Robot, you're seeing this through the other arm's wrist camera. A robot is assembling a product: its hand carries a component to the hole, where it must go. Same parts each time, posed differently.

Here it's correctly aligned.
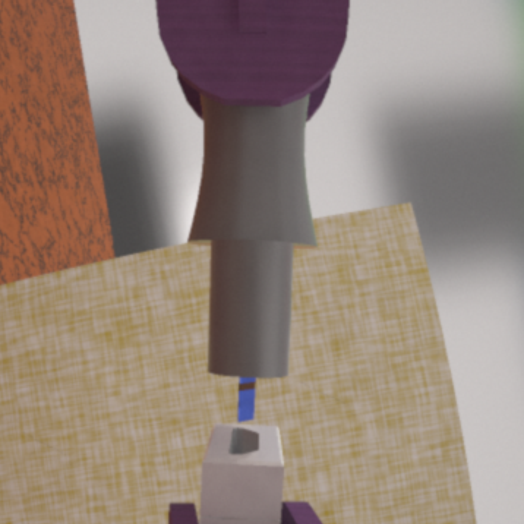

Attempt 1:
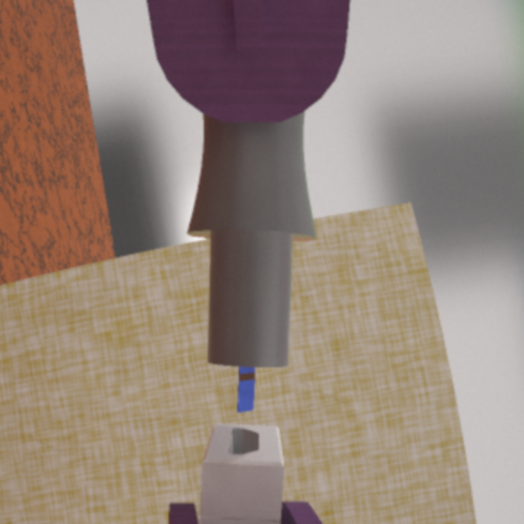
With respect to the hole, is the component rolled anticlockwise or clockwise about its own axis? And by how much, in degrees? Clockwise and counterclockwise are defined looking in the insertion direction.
0°

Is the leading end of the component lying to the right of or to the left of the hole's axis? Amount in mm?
0 mm

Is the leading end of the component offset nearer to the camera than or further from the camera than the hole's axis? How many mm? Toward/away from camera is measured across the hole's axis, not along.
0 mm
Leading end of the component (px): (246, 404)

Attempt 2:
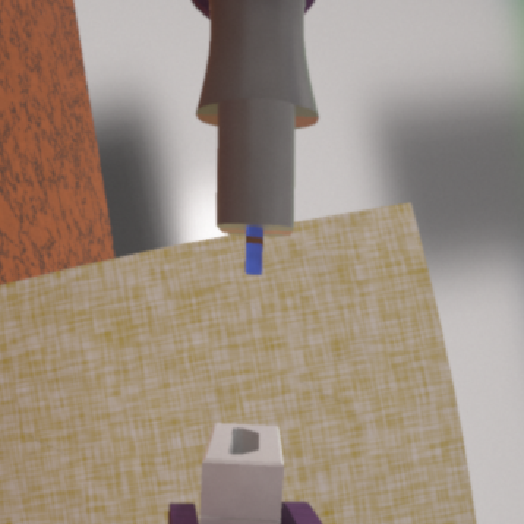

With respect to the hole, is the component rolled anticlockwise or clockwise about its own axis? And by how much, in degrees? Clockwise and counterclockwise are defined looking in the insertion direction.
1° clockwise

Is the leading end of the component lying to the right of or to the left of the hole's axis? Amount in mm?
0 mm

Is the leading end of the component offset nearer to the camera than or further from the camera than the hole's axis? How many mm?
5 mm further
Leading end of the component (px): (254, 274)

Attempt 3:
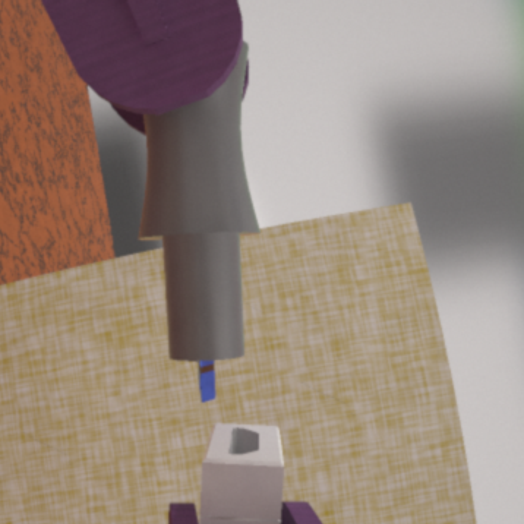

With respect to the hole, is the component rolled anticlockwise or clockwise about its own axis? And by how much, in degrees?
6° anticlockwise

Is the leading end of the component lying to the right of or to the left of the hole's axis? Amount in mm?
5 mm left

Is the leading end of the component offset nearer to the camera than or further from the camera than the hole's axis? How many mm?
6 mm further
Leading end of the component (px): (206, 392)

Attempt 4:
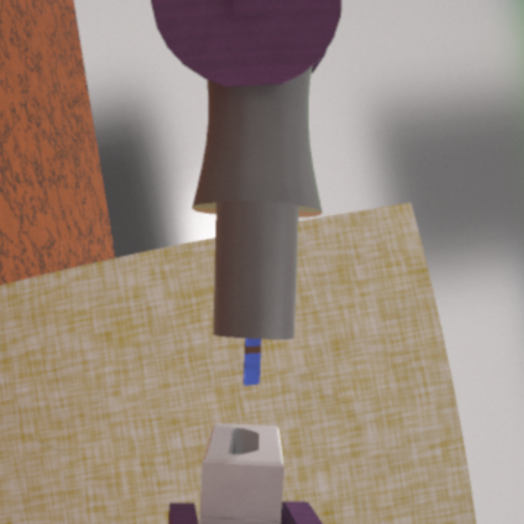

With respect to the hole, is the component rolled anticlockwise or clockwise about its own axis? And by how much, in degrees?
0°

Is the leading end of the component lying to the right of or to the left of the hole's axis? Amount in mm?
1 mm right
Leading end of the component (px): (251, 379)

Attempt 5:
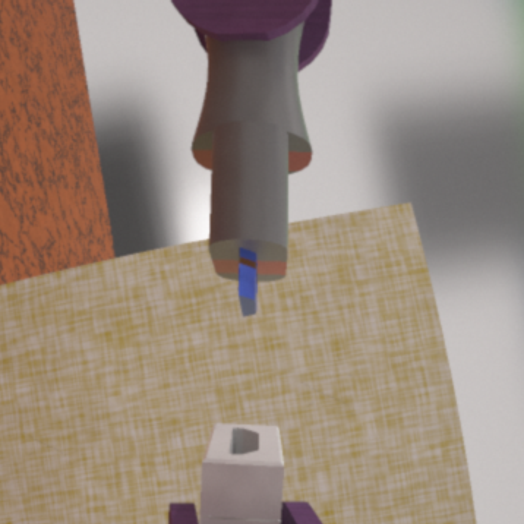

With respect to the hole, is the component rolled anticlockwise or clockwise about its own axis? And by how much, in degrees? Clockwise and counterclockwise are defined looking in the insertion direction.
2° clockwise

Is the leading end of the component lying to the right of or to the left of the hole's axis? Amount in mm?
0 mm

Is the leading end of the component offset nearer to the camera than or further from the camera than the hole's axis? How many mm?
2 mm further
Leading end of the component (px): (248, 307)

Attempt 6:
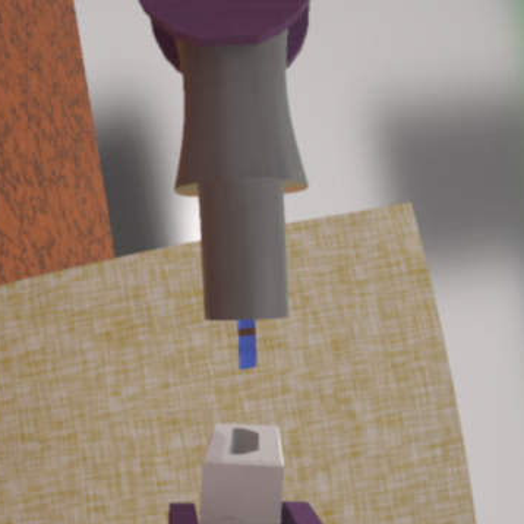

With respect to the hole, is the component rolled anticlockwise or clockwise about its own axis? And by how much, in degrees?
0°

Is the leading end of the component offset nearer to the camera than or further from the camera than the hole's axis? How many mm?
3 mm nearer
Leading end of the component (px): (248, 362)

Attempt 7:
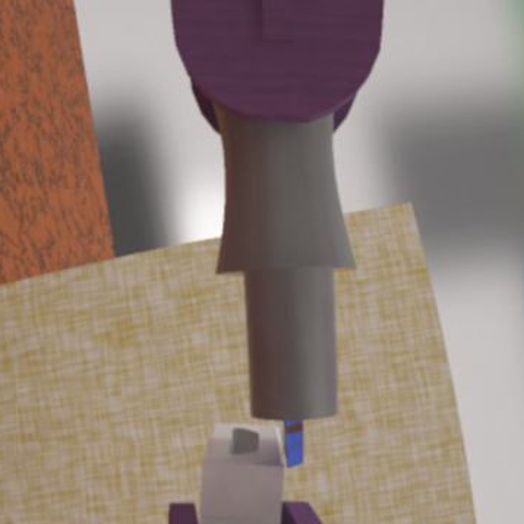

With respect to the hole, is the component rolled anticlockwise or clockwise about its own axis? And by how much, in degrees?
0°

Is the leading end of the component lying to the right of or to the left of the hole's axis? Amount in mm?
6 mm right

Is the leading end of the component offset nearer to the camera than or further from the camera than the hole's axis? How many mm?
8 mm nearer
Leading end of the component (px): (293, 454)
